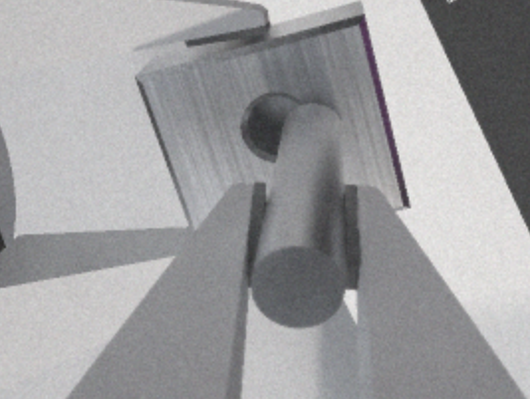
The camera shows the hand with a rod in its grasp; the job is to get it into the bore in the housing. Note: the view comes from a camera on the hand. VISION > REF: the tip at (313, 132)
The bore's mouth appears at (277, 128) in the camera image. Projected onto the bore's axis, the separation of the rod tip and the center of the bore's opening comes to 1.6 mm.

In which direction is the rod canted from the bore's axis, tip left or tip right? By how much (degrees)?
Right, 0.3°
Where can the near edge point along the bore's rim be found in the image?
(281, 98)
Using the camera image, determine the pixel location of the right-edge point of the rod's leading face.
(343, 137)
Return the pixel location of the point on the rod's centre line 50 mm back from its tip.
(301, 247)
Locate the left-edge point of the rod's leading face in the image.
(283, 128)
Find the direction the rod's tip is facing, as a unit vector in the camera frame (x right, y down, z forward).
[0.05, -0.42, 0.91]
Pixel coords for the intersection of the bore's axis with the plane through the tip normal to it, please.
(276, 130)
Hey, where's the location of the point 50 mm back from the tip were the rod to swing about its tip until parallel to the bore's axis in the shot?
(304, 241)
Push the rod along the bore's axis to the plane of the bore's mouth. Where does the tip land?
(313, 130)
